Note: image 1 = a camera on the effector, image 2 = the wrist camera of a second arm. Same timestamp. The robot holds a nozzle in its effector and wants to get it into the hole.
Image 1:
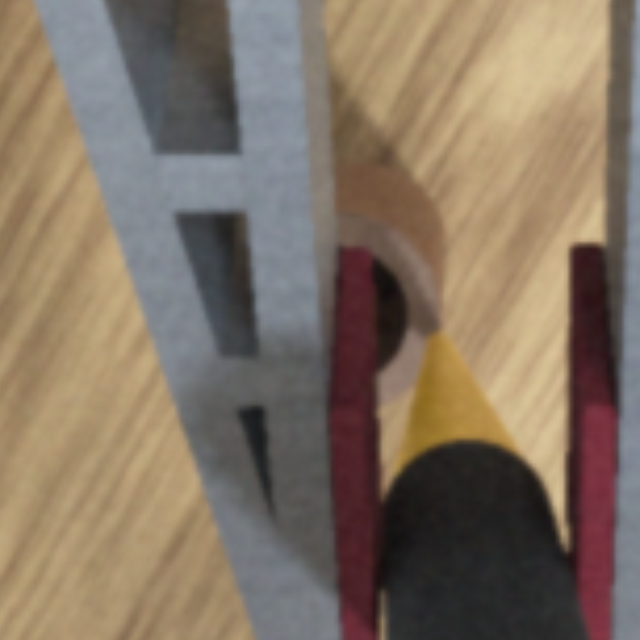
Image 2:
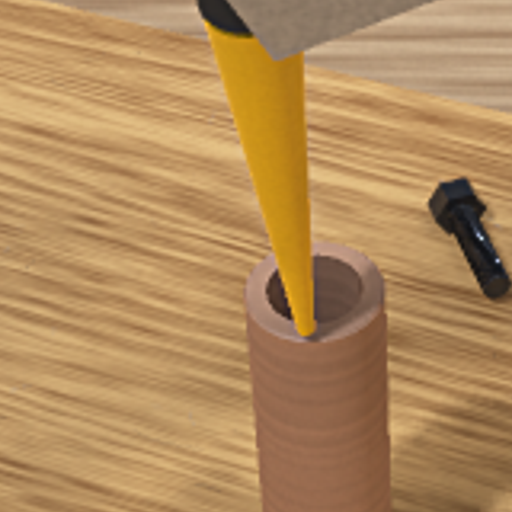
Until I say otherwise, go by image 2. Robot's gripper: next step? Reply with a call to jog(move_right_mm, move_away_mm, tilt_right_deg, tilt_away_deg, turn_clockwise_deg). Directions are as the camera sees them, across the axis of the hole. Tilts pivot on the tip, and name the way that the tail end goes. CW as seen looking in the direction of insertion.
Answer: jog(1.4, 9.2, 4, 3, 0)
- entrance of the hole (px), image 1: [337, 316]
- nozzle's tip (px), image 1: [438, 344]
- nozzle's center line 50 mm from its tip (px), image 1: [463, 500]
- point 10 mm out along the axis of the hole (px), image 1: [332, 332]
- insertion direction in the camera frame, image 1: [0.03, -0.25, 0.97]
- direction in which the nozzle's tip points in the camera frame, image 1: [-0.02, -0.32, 0.95]
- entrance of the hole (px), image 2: [314, 289]
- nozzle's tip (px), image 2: [305, 329]
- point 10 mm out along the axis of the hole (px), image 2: [311, 233]
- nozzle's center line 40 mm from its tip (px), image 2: [267, 99]
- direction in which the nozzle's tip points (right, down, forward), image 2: [0.11, 0.59, 0.80]
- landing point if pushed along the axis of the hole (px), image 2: [306, 340]
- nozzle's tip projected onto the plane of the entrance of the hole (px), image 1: [438, 340]
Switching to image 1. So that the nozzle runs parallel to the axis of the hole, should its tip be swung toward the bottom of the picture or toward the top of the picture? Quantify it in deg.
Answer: down, 4°
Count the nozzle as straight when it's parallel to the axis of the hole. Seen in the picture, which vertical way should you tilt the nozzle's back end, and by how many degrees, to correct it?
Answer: Up, 4°
